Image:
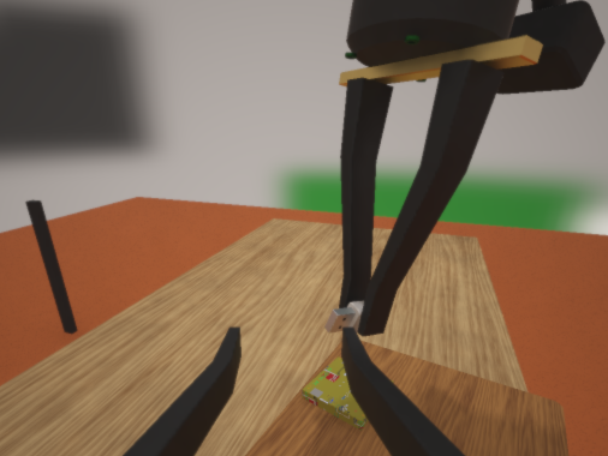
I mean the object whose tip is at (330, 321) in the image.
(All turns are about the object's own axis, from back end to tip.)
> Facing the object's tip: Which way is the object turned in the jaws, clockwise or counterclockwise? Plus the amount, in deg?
clockwise, 17 degrees

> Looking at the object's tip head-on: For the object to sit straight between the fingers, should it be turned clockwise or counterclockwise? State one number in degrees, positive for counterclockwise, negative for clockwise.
17

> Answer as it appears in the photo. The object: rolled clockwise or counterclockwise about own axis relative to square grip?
clockwise

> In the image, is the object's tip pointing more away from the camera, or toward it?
toward

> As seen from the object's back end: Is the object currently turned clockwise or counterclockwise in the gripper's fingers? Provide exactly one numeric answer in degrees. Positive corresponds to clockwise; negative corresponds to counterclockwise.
-17
